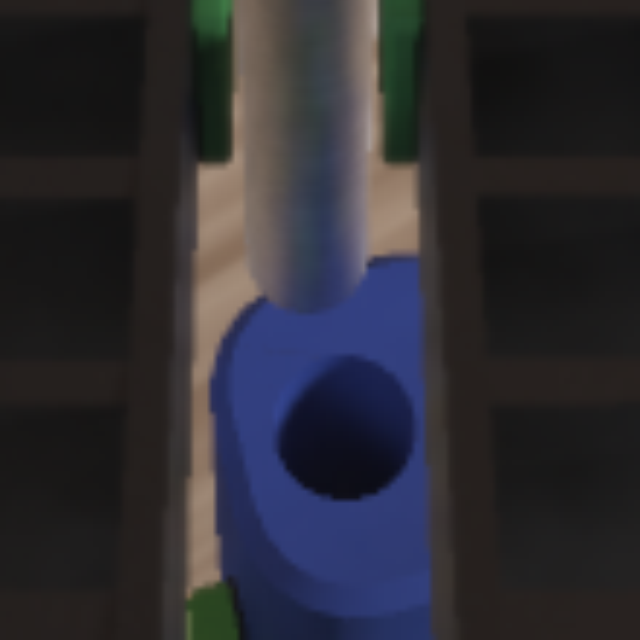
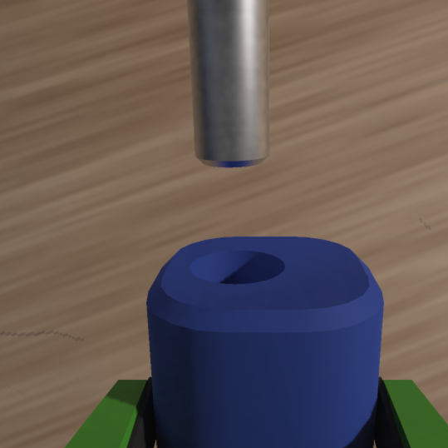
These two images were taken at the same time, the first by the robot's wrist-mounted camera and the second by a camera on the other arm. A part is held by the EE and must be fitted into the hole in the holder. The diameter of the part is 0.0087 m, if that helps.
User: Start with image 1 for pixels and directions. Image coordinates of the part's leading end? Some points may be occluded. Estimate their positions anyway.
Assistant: (307, 258)

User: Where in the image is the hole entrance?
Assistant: (344, 426)

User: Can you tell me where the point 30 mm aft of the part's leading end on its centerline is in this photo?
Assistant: (306, 31)

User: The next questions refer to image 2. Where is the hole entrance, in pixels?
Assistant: (237, 265)

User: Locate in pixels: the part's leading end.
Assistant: (232, 162)

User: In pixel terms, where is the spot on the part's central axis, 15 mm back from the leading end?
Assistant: (228, 24)

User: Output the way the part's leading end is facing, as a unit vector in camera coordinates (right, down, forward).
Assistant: [0.01, 0.95, 0.30]

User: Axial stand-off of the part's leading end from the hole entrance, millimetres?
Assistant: 10 mm

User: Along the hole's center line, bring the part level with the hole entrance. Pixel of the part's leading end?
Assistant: (234, 244)

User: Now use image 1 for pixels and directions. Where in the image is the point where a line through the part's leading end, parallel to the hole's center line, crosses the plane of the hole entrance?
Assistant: (307, 329)

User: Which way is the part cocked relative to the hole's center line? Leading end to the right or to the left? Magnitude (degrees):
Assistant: Right, 0.1°

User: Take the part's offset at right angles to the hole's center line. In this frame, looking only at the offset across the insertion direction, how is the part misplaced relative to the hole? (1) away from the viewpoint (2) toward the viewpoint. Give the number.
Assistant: 1

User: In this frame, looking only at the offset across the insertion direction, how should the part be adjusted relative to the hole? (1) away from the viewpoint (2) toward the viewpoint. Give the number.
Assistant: 2

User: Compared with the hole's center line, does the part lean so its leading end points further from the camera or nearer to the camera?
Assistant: Further

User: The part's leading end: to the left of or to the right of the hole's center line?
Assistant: Left

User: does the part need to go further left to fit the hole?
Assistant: no
